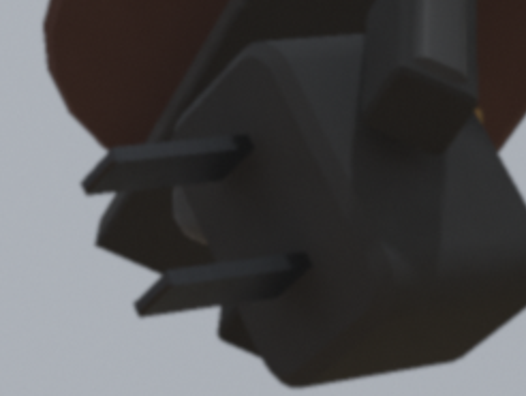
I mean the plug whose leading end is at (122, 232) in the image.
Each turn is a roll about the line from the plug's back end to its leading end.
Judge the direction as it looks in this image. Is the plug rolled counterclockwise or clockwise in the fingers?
Clockwise

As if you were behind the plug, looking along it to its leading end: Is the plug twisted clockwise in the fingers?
No

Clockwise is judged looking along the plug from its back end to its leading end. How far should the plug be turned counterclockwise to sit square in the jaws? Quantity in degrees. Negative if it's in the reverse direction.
-11
